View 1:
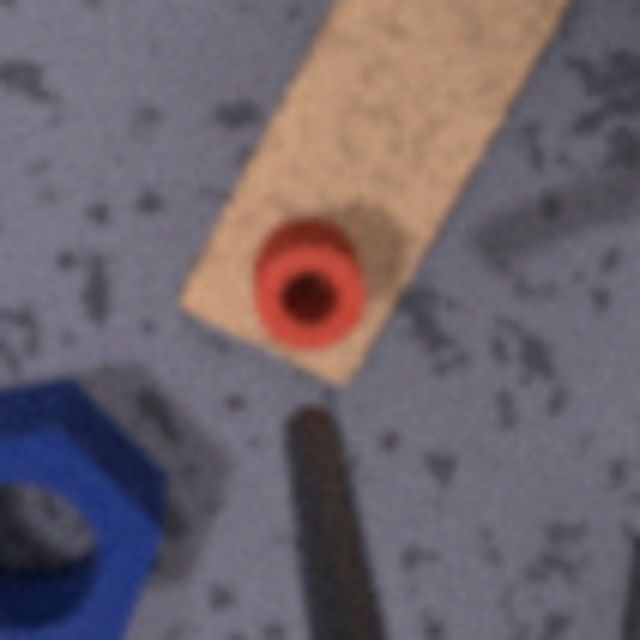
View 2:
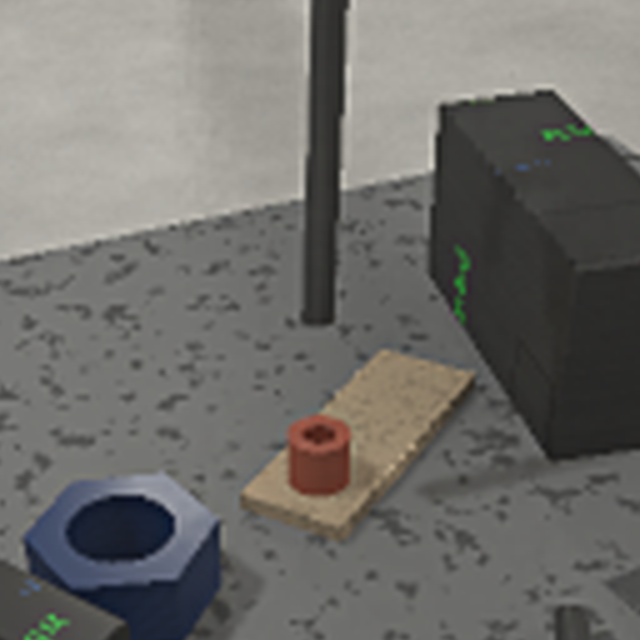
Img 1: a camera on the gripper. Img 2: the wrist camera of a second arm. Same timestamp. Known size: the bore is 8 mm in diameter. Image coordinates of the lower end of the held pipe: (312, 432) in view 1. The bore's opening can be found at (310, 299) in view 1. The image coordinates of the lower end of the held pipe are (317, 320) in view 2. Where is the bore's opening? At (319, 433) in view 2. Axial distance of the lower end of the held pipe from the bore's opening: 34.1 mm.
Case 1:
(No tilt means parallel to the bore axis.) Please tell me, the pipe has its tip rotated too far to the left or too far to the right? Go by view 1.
Too far to the left.

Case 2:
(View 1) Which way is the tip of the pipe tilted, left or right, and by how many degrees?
Left, 2 degrees

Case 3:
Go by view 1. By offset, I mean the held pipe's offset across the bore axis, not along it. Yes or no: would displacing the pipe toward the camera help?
Yes

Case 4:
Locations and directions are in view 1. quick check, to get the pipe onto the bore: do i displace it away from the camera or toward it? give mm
toward the camera, 5.1 mm

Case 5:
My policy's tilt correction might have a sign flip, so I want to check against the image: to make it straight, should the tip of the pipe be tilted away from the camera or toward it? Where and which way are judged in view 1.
The tip should be tilted toward the camera.

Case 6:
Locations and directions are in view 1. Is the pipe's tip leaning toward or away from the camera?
It's leaning away from the camera.
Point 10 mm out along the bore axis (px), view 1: (312, 324)
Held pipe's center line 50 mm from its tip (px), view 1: (338, 583)
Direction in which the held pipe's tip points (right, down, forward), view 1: [-0.02, -0.30, 0.95]
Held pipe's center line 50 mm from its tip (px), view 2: (326, 90)
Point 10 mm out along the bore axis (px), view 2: (319, 398)
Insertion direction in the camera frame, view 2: [0.08, 0.76, 0.64]
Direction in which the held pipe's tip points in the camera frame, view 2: [0.04, 0.83, 0.55]
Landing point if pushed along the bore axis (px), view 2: (316, 445)
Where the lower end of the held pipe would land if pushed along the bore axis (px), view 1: (305, 333)

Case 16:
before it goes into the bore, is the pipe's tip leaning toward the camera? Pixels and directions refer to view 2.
yes

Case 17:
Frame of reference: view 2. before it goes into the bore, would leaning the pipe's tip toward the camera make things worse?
yes
